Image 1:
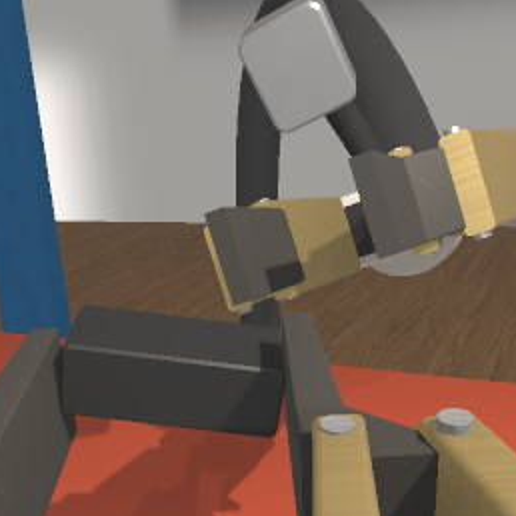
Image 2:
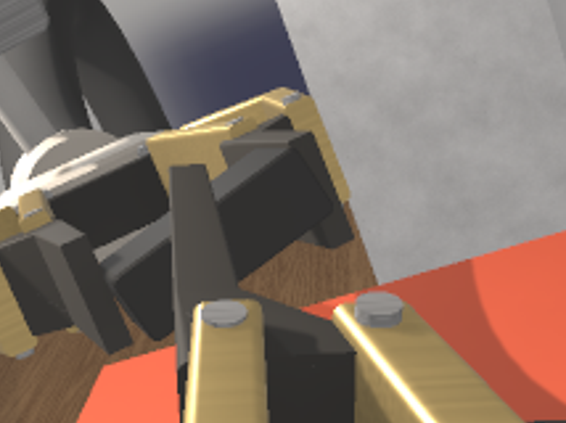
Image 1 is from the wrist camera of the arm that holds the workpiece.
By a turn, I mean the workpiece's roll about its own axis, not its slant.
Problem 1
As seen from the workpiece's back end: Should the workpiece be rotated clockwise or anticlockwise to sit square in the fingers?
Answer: anticlockwise
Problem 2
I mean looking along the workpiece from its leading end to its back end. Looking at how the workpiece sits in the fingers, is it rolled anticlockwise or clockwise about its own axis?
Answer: anticlockwise
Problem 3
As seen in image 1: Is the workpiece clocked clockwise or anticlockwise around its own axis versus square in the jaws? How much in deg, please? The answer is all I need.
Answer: clockwise, 12°
